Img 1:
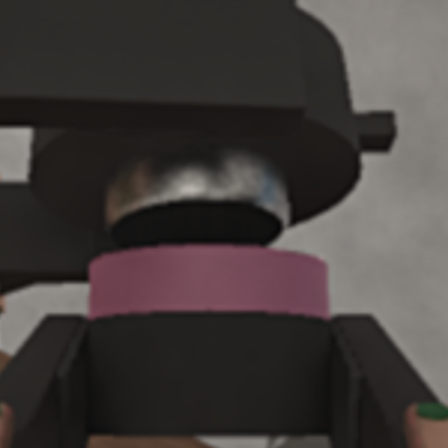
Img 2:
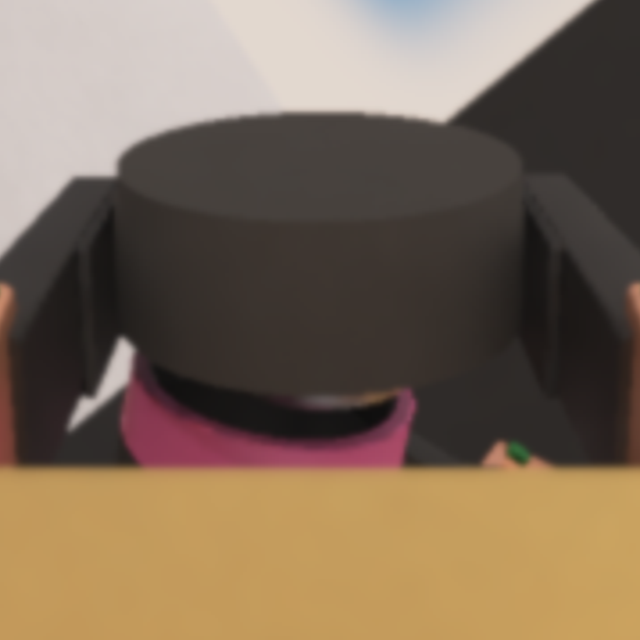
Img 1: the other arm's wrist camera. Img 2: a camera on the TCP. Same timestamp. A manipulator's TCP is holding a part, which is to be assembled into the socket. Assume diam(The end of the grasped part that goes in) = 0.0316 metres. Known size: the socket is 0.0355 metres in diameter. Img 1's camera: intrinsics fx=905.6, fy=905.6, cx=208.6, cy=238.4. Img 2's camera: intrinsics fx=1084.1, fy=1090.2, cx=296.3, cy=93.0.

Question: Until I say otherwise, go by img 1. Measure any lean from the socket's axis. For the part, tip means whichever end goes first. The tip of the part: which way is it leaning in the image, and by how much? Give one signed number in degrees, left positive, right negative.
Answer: -2°
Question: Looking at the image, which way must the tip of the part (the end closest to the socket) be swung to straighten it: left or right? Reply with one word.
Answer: left
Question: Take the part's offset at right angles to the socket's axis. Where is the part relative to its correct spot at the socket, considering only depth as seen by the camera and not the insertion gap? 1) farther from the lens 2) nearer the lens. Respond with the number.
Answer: 2
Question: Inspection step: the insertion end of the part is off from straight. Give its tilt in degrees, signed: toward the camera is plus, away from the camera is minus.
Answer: 10°
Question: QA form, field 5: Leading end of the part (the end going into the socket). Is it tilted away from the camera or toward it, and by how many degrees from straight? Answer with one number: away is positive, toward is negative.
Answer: -10°
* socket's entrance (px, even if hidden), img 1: (209, 265)
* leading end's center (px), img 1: (197, 232)
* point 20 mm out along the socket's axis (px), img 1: (209, 157)
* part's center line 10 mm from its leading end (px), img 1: (195, 179)
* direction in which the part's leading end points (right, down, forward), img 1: [0.04, 0.93, -0.36]
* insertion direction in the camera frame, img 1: [0.00, 0.98, -0.18]
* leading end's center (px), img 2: (319, 358)
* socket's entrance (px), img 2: (273, 373)
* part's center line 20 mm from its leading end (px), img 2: (318, 226)
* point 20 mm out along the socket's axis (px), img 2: (297, 246)
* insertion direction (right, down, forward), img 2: [-0.17, 0.97, 0.19]
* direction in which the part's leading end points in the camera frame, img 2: [0.01, 0.98, 0.21]
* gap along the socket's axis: 4.8 mm
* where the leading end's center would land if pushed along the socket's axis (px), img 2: (313, 388)
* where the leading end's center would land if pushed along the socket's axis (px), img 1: (197, 260)
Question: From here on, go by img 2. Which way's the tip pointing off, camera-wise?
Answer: Away from the camera.
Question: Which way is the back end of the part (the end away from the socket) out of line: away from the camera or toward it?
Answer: Toward it
